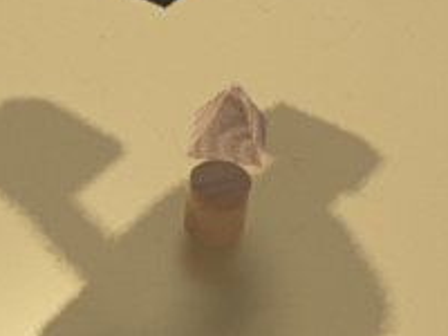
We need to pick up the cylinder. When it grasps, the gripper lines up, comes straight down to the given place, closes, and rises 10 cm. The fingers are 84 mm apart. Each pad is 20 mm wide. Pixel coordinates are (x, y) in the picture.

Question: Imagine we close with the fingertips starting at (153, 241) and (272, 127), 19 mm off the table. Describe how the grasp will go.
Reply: It's held firmly, and lifts cleanly.
